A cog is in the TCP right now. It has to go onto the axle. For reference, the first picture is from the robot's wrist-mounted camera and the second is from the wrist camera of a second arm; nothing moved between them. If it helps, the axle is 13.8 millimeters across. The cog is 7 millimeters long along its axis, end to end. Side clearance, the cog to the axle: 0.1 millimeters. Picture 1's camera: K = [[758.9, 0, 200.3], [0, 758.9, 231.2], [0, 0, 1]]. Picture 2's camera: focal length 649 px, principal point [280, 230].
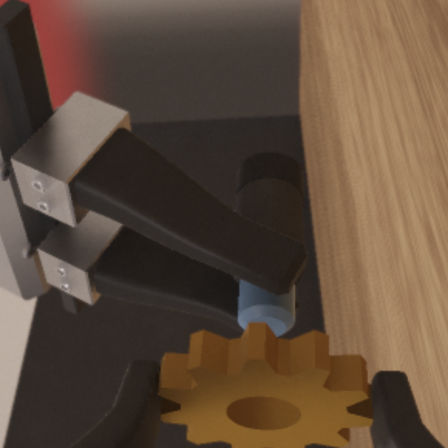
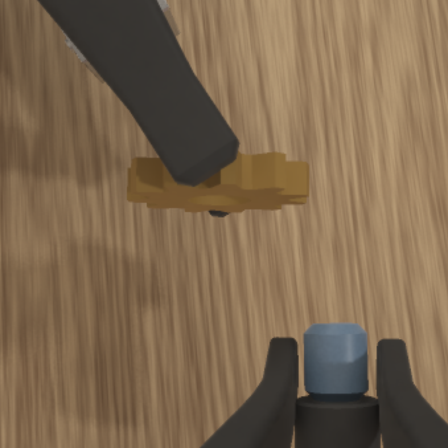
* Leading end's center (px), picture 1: [264, 379]
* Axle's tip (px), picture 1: [265, 327]
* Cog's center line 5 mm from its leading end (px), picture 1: [263, 402]
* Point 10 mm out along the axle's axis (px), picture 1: [264, 364]
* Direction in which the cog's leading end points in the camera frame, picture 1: [0.08, -0.77, 0.63]
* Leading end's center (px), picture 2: [219, 200]
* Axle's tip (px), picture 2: [335, 323]
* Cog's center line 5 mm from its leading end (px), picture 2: [219, 178]
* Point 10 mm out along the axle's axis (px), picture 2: [334, 277]
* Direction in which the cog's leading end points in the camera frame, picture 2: [0.01, 0.99, -0.11]
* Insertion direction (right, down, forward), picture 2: [0.01, 0.99, -0.11]
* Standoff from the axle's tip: 2.76 cm
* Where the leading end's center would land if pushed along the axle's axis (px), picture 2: [219, 324]
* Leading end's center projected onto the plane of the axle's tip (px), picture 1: [267, 265]

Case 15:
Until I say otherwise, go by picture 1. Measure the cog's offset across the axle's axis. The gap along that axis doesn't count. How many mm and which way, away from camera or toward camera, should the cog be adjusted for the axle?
25.3 mm away from the camera.

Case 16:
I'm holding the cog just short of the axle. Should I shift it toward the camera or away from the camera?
I should shift it away from the camera.
